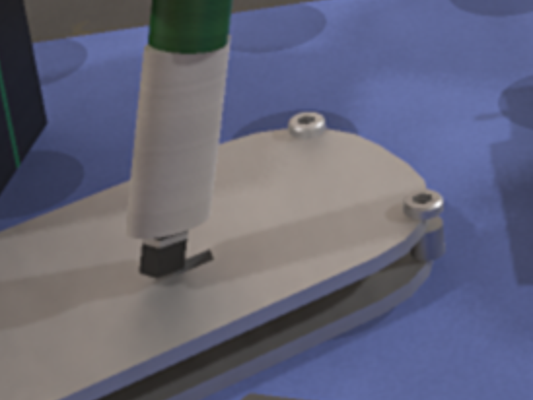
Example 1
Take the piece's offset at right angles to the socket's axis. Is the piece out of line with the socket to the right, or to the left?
left
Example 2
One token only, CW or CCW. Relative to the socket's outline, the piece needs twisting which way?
CW
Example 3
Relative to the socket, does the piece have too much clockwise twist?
No.
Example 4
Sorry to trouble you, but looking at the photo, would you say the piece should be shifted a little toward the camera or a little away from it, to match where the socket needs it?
away
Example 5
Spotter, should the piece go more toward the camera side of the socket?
No
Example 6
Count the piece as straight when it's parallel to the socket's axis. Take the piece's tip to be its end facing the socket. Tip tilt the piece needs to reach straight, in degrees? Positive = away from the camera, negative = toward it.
+7°
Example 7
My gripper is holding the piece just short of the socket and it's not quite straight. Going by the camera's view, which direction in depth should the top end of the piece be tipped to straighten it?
Toward the camera
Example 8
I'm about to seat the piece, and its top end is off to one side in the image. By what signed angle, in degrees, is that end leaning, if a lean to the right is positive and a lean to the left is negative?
15°
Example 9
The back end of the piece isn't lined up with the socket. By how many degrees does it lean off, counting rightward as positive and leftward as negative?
+15°
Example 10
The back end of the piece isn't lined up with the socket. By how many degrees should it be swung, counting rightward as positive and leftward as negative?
-15°
